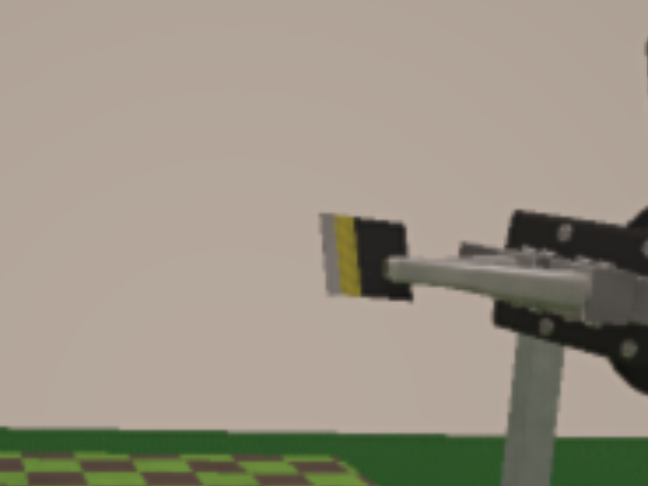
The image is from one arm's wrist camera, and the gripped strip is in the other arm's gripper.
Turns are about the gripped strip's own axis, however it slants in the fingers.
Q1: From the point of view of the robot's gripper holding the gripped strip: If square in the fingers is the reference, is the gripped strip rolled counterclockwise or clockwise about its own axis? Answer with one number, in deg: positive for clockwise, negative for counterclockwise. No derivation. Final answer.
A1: 26
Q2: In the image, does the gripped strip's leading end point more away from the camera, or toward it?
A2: Toward
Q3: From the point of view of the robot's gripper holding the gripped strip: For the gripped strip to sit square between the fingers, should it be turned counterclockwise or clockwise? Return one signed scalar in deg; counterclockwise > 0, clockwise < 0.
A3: 26
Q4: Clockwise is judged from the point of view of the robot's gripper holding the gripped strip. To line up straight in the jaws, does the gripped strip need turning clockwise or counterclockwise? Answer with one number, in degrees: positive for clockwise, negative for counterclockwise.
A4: -26
